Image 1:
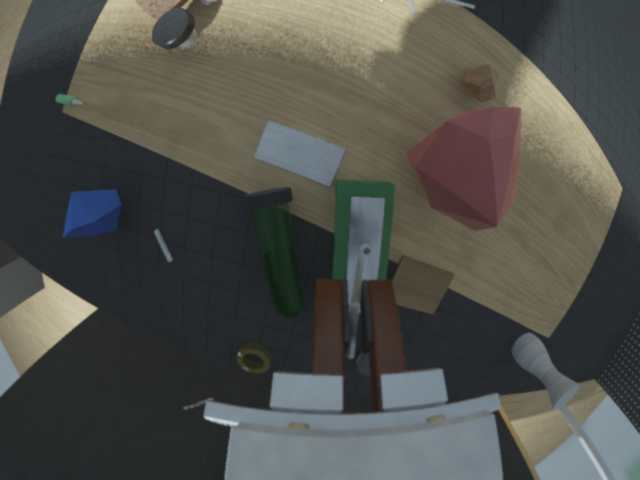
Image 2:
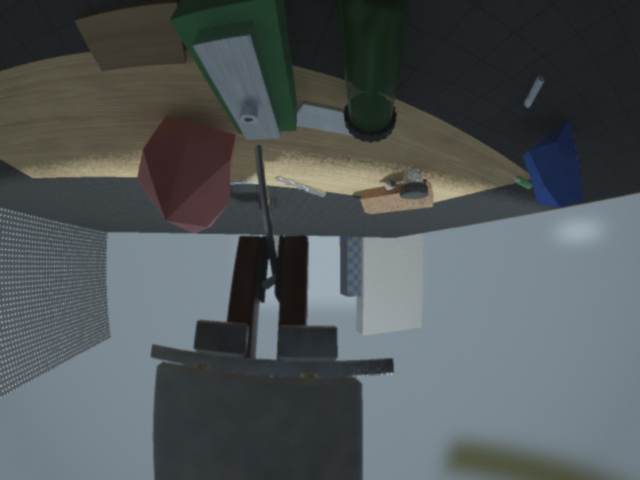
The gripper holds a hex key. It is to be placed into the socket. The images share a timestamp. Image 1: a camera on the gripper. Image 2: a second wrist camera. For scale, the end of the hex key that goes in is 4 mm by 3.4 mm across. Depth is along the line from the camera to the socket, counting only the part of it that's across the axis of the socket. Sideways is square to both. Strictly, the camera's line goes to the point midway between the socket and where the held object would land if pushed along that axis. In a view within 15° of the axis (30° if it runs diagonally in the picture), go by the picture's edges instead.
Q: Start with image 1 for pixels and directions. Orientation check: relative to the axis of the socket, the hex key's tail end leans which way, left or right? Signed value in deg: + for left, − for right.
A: 7
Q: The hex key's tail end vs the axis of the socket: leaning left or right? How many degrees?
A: left, 7°
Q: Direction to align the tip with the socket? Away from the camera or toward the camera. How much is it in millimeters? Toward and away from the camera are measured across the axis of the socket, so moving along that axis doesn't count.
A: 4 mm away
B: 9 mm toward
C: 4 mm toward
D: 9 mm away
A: A
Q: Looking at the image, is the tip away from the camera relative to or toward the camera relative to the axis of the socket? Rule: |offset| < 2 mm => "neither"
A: toward
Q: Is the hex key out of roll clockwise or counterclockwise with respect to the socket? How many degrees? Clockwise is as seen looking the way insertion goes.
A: Unclear from this view: somewhere between 26° clockwise and 13° counterclockwise. I'd look again from closer, or from another side.
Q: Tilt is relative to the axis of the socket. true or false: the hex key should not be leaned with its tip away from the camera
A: true
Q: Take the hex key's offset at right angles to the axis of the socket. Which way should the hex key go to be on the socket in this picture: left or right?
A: right
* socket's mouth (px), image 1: (366, 251)
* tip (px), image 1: (361, 256)
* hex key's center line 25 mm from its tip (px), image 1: (359, 271)
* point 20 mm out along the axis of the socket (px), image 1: (372, 263)
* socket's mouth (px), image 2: (248, 120)
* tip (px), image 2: (258, 146)
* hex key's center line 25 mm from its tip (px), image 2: (264, 196)
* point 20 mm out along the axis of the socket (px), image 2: (244, 156)
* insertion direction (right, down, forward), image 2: [0.00, -1.00, 0.08]
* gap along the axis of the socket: 14 mm
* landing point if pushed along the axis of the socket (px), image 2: (260, 121)
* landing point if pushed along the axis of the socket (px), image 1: (358, 248)
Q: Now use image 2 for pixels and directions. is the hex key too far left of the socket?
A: no
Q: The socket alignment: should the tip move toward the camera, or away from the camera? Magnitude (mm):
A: 0 mm
